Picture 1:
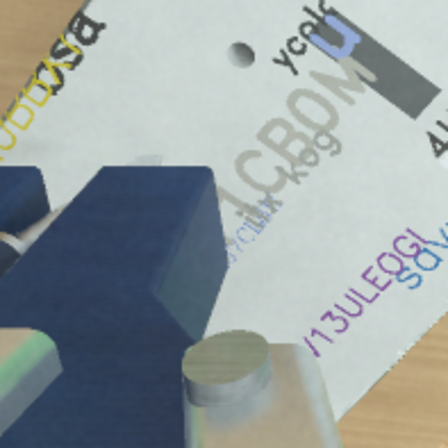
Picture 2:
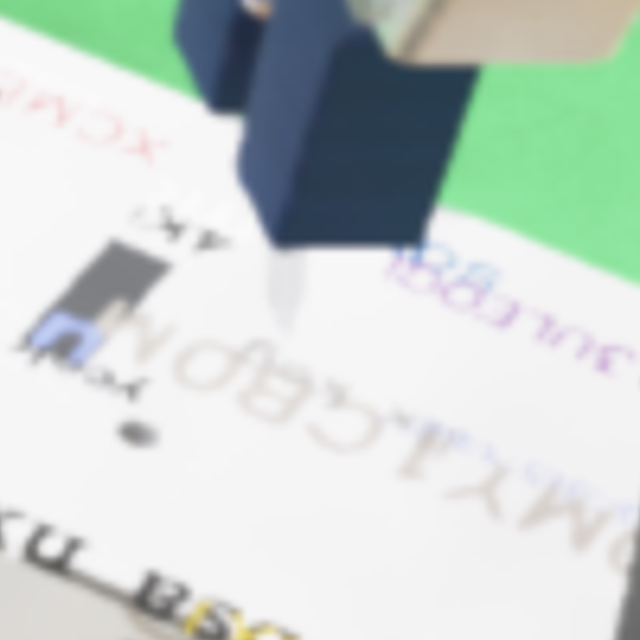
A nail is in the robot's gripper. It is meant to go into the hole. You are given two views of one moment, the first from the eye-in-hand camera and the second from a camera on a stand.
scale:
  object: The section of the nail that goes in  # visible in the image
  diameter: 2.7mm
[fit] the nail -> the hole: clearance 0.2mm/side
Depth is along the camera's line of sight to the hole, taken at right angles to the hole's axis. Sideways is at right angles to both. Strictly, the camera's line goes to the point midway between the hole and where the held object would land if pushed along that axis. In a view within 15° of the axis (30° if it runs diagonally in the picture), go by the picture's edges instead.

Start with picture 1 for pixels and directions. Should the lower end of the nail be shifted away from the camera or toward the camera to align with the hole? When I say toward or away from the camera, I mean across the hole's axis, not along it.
Toward
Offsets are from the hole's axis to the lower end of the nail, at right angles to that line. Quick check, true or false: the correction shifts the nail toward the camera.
True
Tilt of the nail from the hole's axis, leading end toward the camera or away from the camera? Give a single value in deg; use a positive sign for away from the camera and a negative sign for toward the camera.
+8
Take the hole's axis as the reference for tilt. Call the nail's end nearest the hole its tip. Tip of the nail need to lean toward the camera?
Yes
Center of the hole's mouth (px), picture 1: (240, 55)
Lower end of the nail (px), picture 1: (161, 156)
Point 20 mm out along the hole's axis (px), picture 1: (169, 141)
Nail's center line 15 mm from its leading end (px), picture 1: (86, 208)
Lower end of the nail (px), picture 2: (285, 339)
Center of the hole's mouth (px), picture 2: (139, 434)
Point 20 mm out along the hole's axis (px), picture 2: (198, 185)
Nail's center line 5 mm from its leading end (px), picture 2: (285, 278)
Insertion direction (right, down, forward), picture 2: [-0.11, 0.76, 0.64]
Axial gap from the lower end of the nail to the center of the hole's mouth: 11 mm
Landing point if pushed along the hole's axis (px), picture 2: (249, 479)
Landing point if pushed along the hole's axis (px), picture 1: (202, 106)
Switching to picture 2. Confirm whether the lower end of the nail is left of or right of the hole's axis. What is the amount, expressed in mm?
8 mm right
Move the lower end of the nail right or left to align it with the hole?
Left
